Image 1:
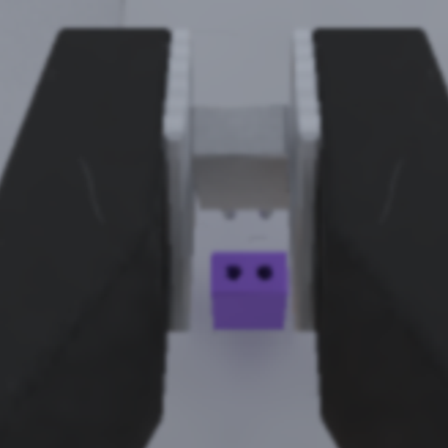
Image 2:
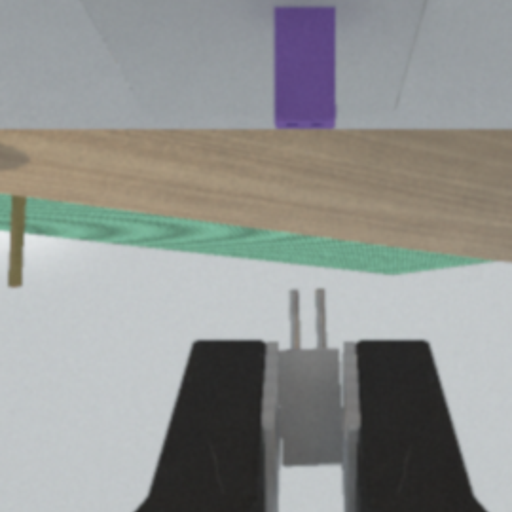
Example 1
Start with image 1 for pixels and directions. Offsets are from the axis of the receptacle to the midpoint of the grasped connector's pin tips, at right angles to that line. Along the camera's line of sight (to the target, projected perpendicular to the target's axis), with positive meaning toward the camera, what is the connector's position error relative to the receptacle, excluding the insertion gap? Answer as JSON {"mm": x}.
{"mm": 0.7}
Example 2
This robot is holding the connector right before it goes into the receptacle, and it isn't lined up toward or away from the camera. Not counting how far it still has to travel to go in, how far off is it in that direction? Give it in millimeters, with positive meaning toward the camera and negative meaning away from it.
+0.7 mm
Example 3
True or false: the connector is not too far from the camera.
True
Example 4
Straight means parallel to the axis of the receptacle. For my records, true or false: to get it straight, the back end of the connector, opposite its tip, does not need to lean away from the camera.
False
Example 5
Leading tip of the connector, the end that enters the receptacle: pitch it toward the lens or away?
Toward the lens
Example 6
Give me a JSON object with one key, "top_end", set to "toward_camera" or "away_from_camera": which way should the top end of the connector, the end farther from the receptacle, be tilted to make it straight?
{"top_end": "away_from_camera"}
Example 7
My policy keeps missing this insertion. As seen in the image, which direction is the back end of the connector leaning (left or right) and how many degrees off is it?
Left, 2 degrees
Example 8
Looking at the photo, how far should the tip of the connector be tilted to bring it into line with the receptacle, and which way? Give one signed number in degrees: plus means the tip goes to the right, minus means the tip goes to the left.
-2°
